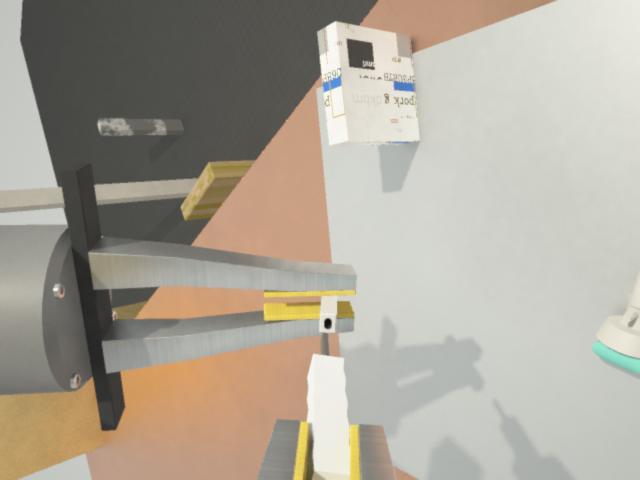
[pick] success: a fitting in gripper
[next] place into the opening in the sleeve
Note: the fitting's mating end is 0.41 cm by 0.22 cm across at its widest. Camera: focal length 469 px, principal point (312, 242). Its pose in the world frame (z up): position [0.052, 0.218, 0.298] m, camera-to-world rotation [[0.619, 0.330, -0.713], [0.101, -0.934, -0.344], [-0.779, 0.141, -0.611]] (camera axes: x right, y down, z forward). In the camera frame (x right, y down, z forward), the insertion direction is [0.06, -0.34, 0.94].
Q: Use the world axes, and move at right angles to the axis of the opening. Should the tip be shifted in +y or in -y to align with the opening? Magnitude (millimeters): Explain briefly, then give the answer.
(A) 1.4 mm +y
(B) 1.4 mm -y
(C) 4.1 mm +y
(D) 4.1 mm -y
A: Move right ≈ 0.8 mm, along [0.67, 0.05, -0.74]
Move away from the camera ≈ 4.1 mm, along [0.03, -1.00, -0.04]
y: 0.8 × 0.05 + 4.1 × -1.0 = -4.1 mm
So: D
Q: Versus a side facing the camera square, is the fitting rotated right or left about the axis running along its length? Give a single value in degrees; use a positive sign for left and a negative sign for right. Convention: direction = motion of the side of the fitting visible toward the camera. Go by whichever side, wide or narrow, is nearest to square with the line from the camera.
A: -13
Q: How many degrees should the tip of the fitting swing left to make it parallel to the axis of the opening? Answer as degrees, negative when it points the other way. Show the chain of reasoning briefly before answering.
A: Tip at (324, 337)
30 mm back along its center line: (326, 412)
If it were straight, that would be at (319, 397)
The difference has a component of 7.9 px right
At about 3.8 px/mm, that's 7.9 / 3.8 = 2.1 mm
Its back end leans asin(2.1 / 30) = 4° that way, so its tip points left
So: -4
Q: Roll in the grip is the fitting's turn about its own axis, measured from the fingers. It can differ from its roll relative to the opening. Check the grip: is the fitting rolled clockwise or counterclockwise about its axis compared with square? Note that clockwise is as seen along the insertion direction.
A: Clockwise
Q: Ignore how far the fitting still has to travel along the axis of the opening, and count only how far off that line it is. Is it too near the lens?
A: Yes
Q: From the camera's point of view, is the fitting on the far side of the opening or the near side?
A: The near side
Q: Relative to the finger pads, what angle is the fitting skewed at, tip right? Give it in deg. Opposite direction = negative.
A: -4
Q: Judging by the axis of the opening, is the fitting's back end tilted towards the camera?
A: No
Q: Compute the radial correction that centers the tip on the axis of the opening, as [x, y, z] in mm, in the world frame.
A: [0.7, -4.0, -0.8]
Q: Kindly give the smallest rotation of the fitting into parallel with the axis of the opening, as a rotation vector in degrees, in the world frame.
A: [-6, -4, 7]
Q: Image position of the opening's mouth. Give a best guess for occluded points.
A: (327, 323)
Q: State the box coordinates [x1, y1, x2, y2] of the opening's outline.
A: [323, 318, 331, 329]
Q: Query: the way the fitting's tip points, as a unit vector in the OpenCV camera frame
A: [0.00, -0.49, 0.87]
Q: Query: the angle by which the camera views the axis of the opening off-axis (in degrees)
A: 30
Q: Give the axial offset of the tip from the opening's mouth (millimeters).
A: 15.8
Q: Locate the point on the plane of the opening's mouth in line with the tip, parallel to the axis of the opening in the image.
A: (326, 313)
